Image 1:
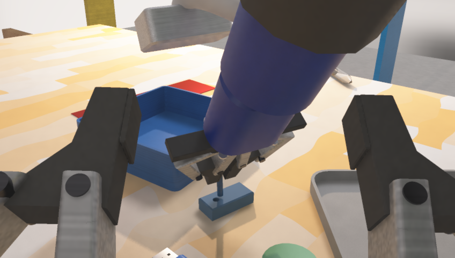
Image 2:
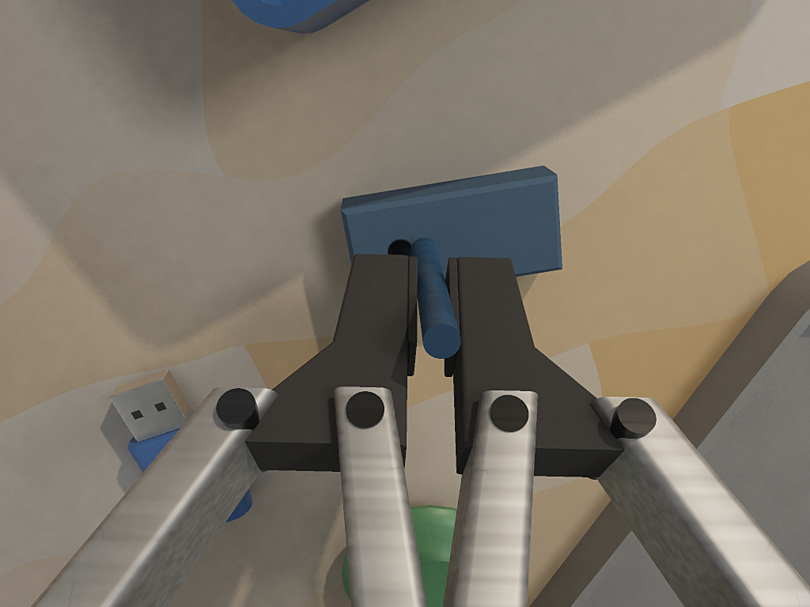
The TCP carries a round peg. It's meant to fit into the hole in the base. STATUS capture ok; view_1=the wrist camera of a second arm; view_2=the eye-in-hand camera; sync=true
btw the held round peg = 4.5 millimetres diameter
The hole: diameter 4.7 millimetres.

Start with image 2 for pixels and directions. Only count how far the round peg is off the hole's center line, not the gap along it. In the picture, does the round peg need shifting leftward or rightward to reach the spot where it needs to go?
It needs shifting leftward.
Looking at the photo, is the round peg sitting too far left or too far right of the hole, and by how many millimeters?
Too far right, 4.3 mm
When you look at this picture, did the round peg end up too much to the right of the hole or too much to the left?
right
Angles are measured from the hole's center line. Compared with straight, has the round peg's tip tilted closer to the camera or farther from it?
Farther from the camera.
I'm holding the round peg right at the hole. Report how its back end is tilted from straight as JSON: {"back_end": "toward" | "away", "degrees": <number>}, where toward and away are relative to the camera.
{"back_end": "toward", "degrees": 2}
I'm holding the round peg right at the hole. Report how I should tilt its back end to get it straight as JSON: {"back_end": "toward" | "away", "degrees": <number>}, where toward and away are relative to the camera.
{"back_end": "away", "degrees": 2}
